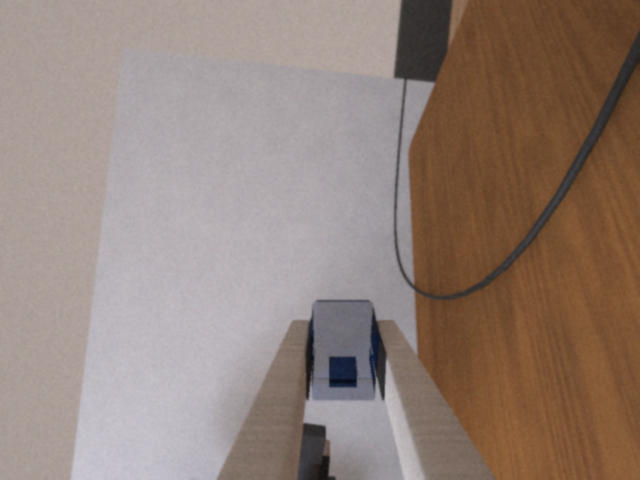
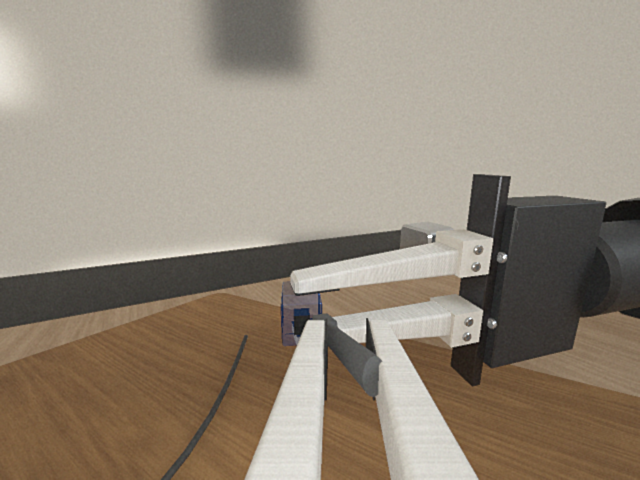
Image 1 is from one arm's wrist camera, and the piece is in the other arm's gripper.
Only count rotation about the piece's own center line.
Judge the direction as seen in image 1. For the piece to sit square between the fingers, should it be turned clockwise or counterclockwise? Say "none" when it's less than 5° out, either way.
none
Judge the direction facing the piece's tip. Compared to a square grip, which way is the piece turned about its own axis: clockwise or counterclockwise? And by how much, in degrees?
2° clockwise
